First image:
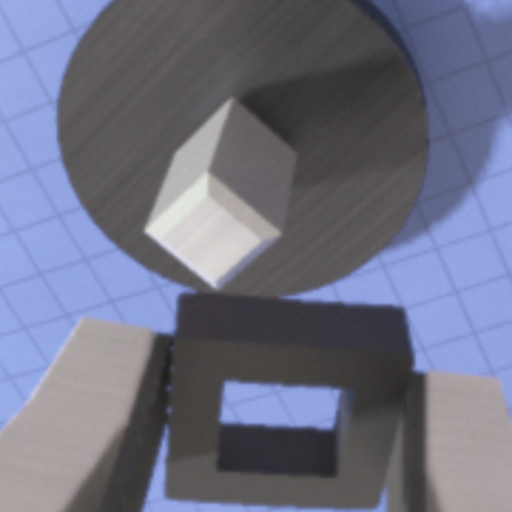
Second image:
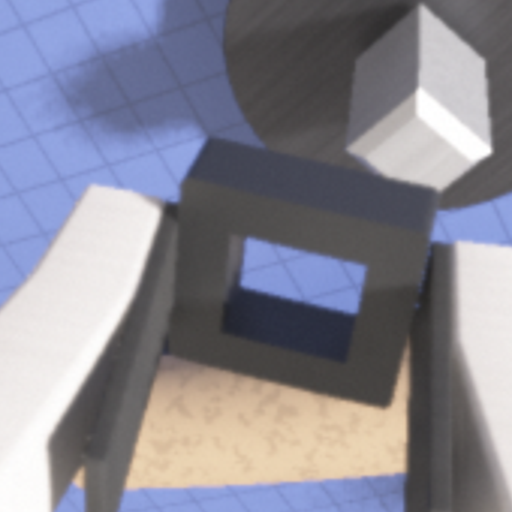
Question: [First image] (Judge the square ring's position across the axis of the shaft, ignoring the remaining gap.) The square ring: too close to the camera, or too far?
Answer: Too far
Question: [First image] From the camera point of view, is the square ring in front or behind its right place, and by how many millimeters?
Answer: Behind, 1 mm
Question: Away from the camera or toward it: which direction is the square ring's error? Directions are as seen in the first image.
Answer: Away from the camera.
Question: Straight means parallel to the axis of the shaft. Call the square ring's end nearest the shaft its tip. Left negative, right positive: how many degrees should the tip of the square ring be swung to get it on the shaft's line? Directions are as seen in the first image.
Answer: 8°
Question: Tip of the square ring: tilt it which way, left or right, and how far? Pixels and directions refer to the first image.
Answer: 8° to the right
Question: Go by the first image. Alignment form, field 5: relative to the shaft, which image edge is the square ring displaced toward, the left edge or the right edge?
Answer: Right edge
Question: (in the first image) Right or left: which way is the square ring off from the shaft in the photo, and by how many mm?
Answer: Right, 14 mm
